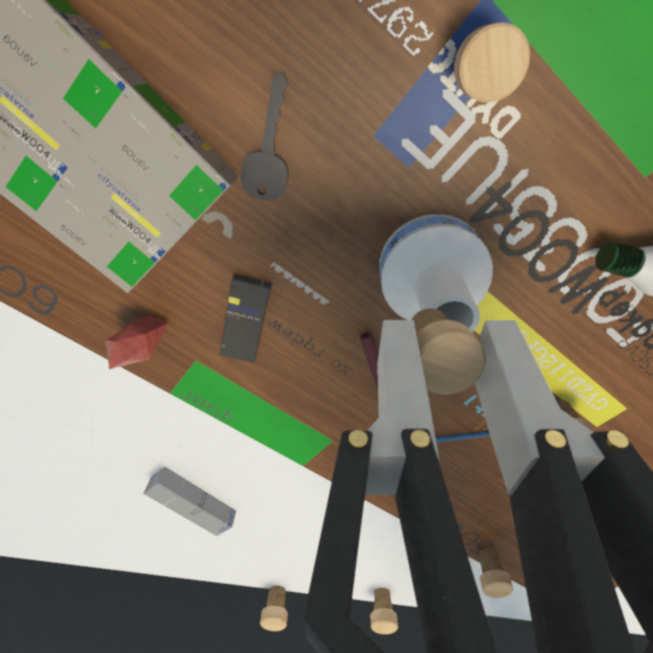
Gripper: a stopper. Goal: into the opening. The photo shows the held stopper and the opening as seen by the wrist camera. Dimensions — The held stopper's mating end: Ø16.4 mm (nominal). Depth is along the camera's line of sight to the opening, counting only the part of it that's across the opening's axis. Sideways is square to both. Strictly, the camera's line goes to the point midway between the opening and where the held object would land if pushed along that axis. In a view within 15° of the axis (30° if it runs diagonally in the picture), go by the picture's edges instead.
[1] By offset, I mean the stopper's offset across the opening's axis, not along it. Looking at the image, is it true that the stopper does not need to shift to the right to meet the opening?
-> No
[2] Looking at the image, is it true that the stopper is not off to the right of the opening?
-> Yes
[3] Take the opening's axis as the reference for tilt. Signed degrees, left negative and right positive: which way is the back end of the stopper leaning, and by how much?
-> +7°
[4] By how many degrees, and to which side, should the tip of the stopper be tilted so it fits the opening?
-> 7° to the right
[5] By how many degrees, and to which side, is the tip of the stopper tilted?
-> 7° to the left
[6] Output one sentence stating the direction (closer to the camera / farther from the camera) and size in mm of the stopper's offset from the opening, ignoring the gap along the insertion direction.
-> The stopper is 7.0 mm closer to the camera.
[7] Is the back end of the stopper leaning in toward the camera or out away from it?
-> toward
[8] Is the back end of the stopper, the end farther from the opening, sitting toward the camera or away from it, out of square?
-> Toward the camera
